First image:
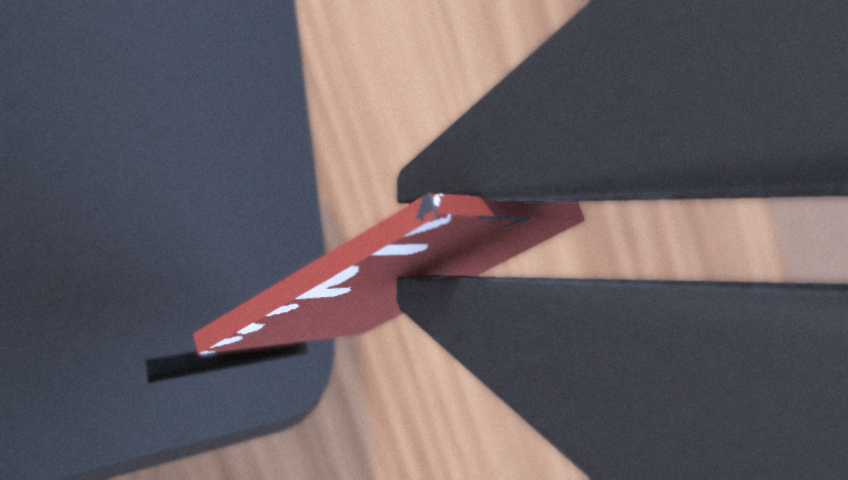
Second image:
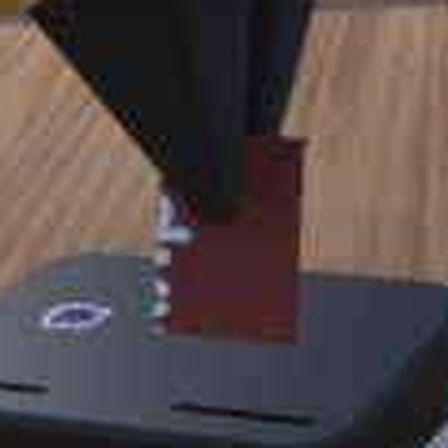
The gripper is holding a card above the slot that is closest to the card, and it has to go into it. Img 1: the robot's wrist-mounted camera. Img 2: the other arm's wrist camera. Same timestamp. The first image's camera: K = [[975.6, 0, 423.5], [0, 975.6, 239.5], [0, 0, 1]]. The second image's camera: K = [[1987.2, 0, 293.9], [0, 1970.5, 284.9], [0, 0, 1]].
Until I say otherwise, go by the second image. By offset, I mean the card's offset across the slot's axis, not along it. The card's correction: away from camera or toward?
Toward the camera.
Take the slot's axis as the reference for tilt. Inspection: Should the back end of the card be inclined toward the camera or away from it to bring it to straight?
The back end should be inclined 15° toward the camera.
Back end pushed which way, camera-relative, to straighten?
Toward the camera.
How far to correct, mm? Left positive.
-1.9 mm
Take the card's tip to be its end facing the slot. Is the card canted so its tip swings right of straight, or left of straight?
Left
